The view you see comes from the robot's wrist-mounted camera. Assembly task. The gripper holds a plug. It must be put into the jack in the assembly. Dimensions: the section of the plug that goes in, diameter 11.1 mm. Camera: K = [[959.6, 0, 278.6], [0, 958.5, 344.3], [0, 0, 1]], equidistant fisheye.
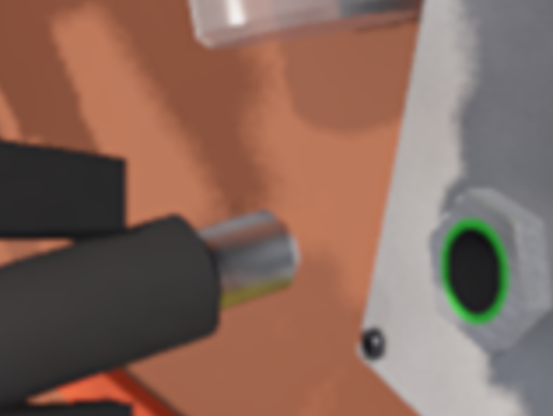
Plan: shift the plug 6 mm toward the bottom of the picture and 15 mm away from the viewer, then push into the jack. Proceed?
No. That move goes the wrong way. Swing the plug's back end 10.3 degrees toward the top of the picture, pivoting on its tip. Shift the plug 6 mm toward the bottom of the picture and 15 mm toward the viewer. Then push it straight in.

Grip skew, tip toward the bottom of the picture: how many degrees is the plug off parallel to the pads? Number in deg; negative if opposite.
-15.3

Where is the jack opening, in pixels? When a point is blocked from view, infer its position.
x=473, y=271

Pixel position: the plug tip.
x=283, y=246

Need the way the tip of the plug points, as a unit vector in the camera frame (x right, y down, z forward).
[0.85, -0.31, 0.43]

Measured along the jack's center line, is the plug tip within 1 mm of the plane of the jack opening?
No

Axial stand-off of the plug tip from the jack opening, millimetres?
20 mm

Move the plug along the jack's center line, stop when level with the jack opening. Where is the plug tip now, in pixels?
x=403, y=235
